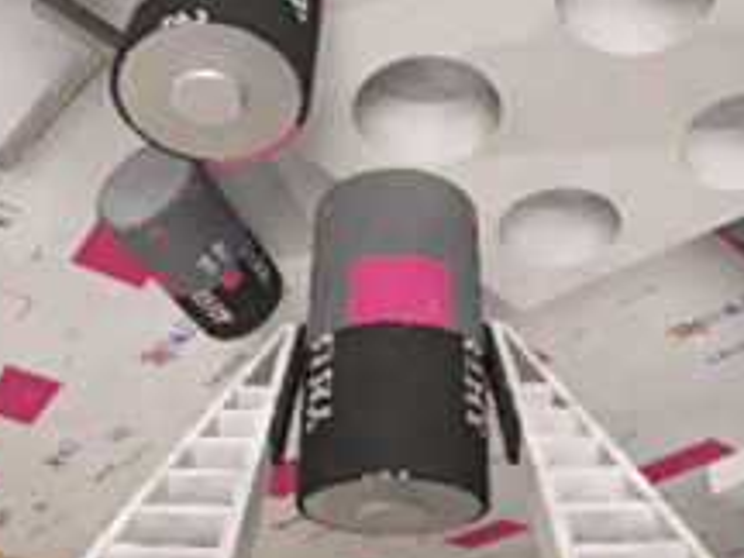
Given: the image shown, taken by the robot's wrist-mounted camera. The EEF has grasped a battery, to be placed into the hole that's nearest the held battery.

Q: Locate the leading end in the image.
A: [396, 220]
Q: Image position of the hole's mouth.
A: [427, 113]
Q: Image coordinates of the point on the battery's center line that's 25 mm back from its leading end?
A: [395, 325]
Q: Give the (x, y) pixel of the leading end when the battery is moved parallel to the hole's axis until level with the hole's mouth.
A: [397, 118]
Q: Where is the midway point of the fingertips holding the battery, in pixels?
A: [394, 337]
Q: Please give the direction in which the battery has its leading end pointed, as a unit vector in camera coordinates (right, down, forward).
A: [0.01, -0.89, 0.45]
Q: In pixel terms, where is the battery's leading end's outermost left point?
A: [315, 221]
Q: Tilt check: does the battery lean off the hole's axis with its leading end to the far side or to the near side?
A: near side
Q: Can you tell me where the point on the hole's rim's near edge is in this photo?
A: [428, 55]
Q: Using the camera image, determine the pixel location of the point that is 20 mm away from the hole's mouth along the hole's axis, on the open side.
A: [428, 177]
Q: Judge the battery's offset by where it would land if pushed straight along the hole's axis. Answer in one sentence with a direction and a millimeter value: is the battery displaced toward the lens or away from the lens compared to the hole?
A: It is displaced 1.7 mm away from the lens.
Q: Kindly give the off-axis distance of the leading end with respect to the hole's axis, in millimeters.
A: 6.9
